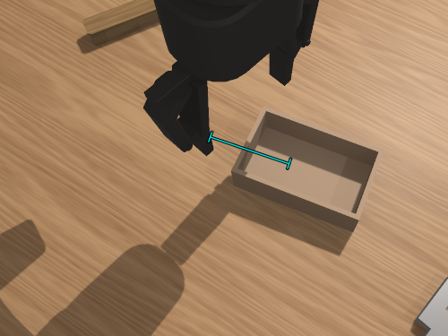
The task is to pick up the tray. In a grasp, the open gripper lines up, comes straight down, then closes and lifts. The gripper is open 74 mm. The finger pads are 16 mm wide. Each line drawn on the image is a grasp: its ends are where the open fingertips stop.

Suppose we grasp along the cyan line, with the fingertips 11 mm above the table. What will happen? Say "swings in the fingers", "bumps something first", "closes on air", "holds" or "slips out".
holds
